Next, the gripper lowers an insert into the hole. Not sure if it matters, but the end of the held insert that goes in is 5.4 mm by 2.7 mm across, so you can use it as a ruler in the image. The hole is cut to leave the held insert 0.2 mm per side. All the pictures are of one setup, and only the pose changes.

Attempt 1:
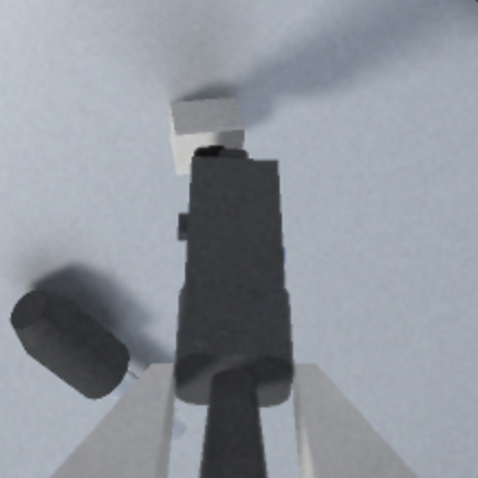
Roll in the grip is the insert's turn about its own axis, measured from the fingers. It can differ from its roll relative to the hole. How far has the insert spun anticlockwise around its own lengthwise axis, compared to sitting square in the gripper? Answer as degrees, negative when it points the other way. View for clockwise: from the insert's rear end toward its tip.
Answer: -3

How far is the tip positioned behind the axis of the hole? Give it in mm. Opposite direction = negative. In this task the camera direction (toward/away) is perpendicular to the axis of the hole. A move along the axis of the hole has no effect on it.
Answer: -0.1

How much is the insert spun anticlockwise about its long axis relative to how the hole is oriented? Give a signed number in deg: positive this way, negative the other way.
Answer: -2

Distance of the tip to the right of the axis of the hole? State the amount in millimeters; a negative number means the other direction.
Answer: 3.9
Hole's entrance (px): (210, 152)

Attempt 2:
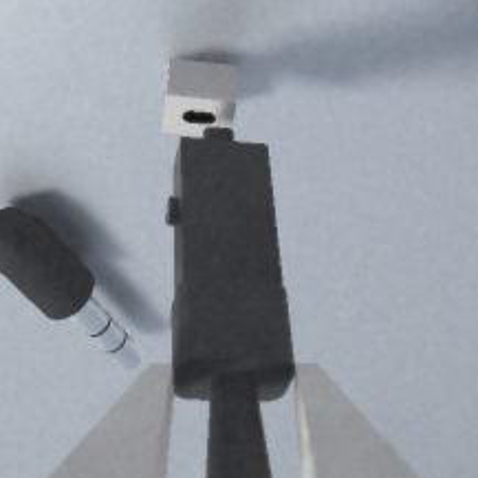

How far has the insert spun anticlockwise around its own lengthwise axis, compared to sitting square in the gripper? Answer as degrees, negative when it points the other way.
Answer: -11

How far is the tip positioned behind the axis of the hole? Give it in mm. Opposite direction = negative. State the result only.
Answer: 0.3

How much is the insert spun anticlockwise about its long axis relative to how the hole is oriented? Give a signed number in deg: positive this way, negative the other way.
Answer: -3

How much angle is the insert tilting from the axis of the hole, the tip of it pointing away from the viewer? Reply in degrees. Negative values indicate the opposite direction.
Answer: -1

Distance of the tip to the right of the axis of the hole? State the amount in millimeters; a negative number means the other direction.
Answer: 3.4
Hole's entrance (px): (198, 117)

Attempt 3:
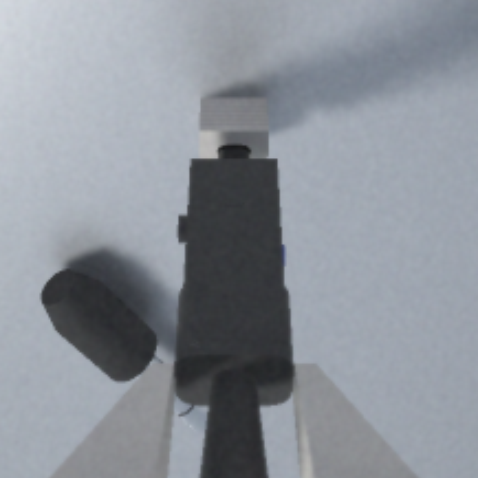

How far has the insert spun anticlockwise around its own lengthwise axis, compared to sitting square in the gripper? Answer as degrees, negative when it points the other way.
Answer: 0

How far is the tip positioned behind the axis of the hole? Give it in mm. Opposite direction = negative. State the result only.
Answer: 0.0

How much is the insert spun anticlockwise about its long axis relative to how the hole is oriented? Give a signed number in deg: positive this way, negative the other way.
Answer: 0

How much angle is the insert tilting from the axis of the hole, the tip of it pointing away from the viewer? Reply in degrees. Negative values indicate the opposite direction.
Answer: 0

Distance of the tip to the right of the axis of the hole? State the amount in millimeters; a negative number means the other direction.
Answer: 0.0
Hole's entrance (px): (233, 151)
